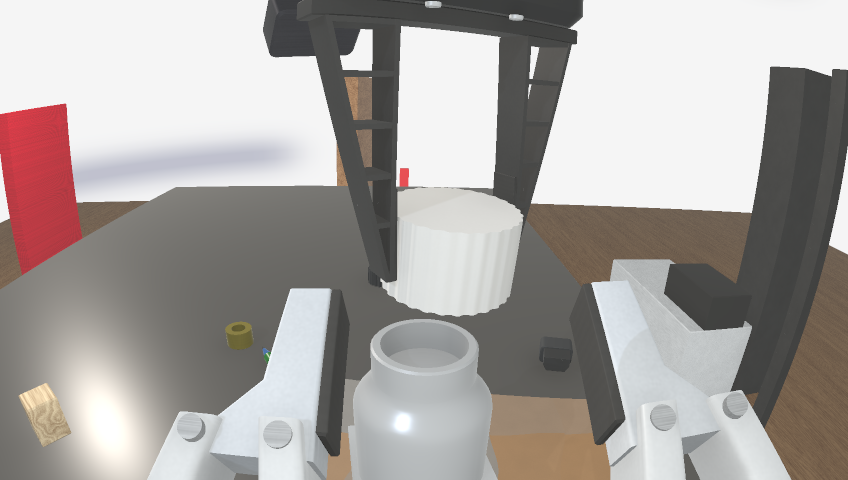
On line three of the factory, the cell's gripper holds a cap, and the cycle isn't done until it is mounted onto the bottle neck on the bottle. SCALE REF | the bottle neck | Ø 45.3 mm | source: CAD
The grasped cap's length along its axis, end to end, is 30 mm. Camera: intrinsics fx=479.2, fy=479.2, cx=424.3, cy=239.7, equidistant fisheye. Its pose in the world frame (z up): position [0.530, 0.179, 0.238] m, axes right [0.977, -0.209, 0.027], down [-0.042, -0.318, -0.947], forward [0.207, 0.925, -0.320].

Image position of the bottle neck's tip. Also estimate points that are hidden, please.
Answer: (424, 343)

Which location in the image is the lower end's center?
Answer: (445, 281)

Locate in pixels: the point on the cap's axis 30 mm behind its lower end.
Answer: (454, 208)

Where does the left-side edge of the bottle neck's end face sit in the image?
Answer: (372, 340)

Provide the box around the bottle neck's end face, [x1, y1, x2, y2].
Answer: [372, 318, 476, 372]

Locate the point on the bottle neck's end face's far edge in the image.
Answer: (426, 319)

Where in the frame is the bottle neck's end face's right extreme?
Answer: (476, 345)

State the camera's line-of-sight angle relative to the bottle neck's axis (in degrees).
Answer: 59°

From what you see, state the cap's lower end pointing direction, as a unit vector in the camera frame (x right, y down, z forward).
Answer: [-0.08, 0.92, 0.38]

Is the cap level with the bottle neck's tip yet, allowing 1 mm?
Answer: no

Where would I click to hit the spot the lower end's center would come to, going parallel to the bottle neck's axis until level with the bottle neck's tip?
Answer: (442, 347)

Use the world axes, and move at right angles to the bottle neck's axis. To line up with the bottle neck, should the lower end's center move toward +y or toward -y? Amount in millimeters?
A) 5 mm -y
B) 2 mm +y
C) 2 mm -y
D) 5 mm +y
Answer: D

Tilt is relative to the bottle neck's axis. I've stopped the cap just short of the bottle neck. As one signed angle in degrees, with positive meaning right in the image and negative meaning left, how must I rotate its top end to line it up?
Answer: -3°

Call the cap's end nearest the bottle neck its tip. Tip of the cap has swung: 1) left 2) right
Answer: 1

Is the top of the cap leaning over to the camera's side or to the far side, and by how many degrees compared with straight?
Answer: To the camera's side, 4 degrees.

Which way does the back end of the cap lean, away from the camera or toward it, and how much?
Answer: Toward the camera, 4 degrees.

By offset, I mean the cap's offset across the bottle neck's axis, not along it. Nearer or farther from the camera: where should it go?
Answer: farther

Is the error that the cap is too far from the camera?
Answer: No

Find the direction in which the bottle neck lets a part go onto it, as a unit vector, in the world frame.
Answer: [0.00, 0.00, -1.00]

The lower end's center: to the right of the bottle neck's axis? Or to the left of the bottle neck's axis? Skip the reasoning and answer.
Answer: right

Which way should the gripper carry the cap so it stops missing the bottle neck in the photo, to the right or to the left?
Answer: It should carry it to the left.

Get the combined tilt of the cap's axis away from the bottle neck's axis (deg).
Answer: 5°
